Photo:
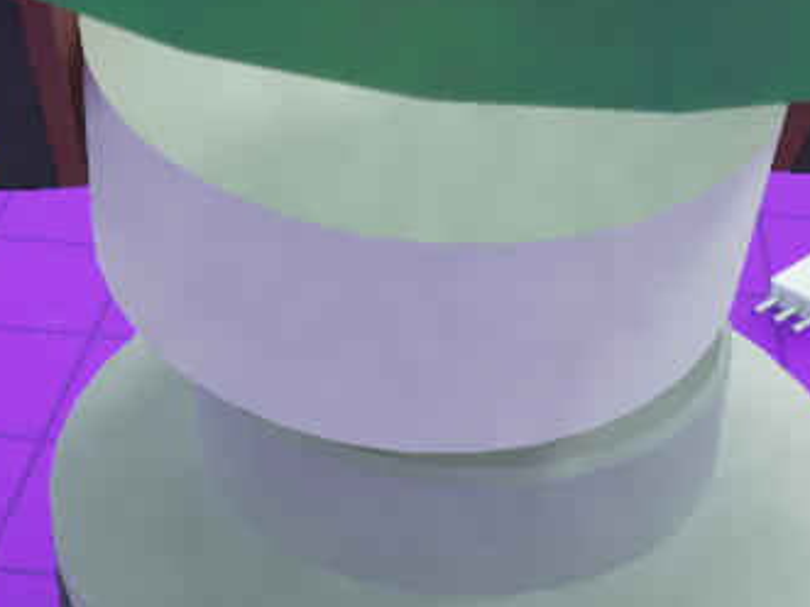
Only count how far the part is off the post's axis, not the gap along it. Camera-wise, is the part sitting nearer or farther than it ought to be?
nearer

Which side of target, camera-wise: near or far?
Near.

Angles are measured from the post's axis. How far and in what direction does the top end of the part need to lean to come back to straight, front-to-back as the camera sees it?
10° away from the camera

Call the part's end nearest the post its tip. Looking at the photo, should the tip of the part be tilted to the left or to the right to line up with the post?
To the right.

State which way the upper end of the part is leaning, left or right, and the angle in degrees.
Right, 3 degrees

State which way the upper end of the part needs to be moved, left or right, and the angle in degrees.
Left, 3 degrees

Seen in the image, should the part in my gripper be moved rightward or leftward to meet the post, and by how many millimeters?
Rightward, 3.8 mm
